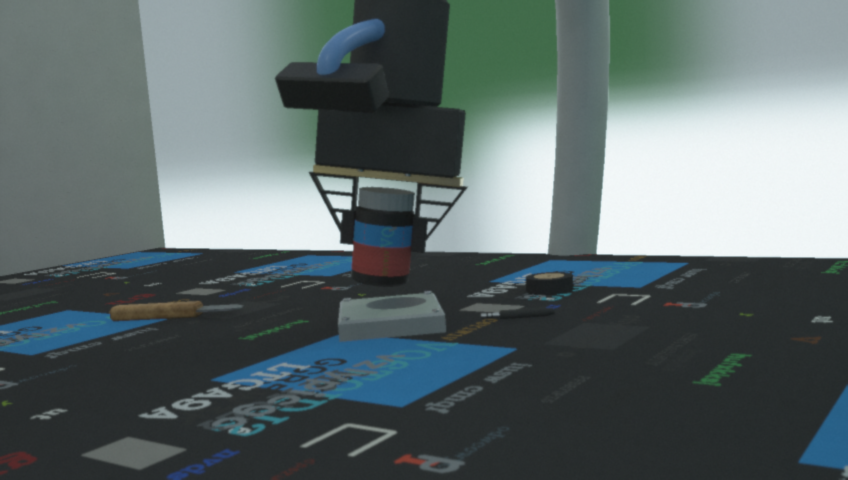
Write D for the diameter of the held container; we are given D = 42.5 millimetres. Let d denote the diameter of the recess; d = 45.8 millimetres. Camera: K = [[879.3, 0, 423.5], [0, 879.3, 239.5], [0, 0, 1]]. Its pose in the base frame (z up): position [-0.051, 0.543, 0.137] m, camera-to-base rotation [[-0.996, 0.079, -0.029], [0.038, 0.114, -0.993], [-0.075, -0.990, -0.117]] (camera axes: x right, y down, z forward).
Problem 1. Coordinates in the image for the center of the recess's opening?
x=396, y=302
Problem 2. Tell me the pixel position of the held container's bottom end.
x=379, y=280
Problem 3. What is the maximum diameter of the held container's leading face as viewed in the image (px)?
52
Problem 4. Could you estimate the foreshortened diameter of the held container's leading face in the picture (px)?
11
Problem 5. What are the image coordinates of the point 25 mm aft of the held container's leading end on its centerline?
x=382, y=247
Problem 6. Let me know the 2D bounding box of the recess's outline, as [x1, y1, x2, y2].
[365, 297, 426, 309]
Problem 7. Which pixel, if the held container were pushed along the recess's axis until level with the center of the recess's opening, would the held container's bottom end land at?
x=381, y=307
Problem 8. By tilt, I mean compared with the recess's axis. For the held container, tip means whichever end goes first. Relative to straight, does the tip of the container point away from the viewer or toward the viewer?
away
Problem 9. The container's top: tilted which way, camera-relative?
Toward the camera.
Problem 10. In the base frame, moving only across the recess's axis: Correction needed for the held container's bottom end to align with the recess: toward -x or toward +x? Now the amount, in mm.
10.6 mm -x
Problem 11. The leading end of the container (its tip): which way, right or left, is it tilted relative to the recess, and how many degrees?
Left, 9°
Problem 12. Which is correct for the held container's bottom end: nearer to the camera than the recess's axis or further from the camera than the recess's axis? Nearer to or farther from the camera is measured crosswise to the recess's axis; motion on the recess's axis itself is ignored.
nearer
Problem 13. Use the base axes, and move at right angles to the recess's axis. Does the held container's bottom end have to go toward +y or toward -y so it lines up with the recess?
-y
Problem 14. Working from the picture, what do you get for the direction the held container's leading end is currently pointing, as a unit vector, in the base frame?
[0.16, -0.05, -0.99]
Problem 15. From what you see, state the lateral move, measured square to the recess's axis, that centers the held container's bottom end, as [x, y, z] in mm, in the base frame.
[-10.6, -13.8, 0.0]
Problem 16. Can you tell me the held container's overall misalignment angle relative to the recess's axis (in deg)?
10
